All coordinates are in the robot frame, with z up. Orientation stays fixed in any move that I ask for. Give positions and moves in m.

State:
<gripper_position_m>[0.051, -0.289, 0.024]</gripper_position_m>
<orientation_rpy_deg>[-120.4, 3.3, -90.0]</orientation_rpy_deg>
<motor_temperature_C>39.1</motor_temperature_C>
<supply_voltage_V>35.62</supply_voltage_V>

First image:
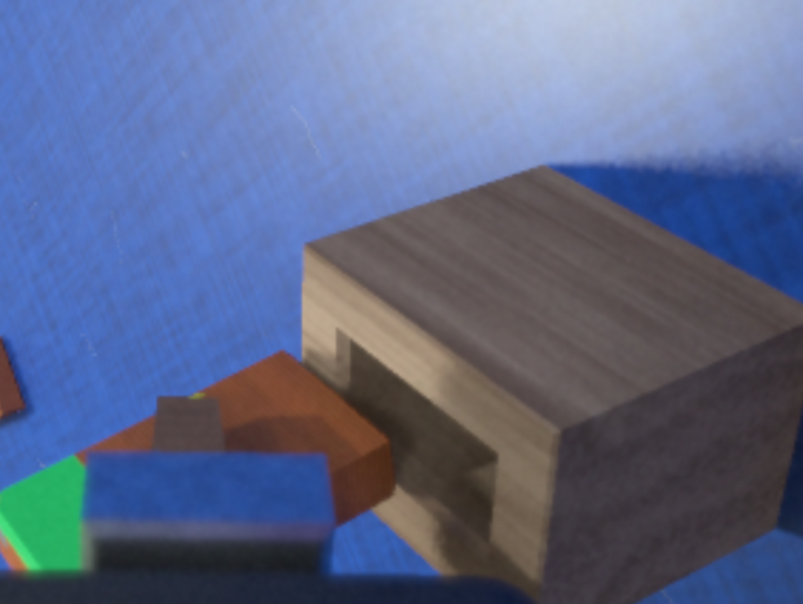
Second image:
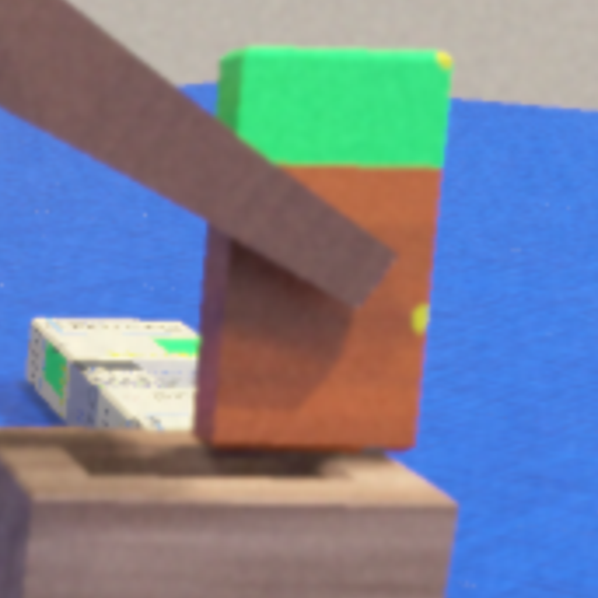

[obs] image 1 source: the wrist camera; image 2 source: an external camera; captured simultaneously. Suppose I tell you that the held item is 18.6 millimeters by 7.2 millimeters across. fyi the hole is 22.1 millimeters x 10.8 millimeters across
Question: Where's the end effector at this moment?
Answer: [0.051, -0.289, 0.024]
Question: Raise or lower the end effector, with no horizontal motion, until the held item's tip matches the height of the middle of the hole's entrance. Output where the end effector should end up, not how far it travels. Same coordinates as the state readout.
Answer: [0.051, -0.289, 0.023]
